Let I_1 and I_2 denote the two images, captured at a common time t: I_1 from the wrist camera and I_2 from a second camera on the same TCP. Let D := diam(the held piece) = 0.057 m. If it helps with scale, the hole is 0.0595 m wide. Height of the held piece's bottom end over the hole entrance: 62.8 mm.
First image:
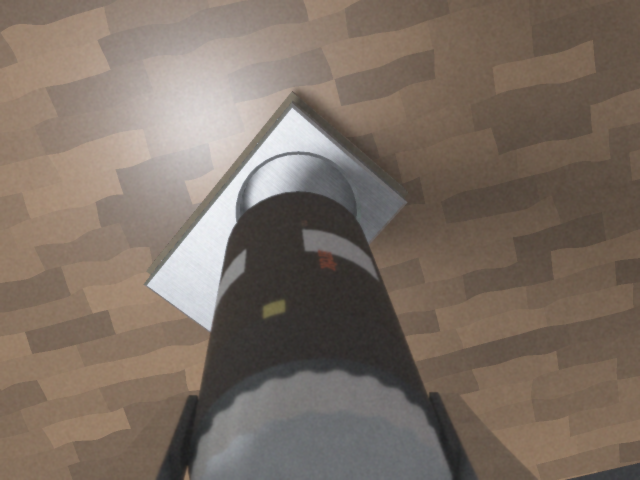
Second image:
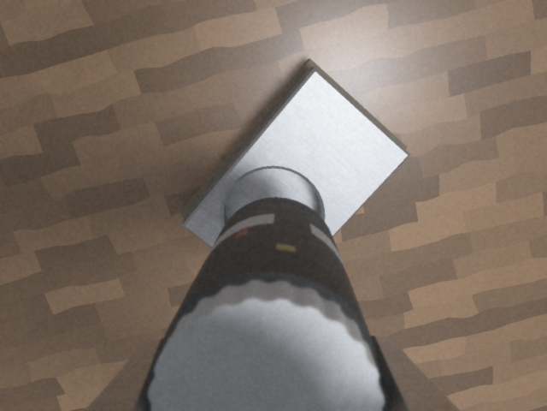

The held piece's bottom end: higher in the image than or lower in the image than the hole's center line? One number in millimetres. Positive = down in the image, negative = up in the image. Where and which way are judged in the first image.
2.0

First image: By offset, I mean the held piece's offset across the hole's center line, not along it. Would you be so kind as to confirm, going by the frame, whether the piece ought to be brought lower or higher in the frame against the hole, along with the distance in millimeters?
Higher, 2.0 mm

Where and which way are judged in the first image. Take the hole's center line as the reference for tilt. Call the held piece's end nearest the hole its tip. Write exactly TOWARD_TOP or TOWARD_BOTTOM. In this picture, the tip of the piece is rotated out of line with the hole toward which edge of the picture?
TOWARD_TOP

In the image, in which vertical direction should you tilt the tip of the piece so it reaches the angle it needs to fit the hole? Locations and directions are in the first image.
Down
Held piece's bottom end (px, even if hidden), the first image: (297, 257)
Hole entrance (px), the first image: (298, 214)
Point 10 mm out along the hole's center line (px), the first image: (298, 219)
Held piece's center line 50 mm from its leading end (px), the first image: (303, 322)
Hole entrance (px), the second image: (272, 217)
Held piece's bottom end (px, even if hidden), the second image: (275, 254)
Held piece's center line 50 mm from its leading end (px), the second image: (273, 292)
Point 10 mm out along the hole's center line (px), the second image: (273, 222)
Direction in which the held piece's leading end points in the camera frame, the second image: [0.02, -0.18, 0.98]
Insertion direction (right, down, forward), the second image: [-0.03, -0.29, 0.96]
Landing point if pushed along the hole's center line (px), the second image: (272, 214)
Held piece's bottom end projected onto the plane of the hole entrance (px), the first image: (298, 218)
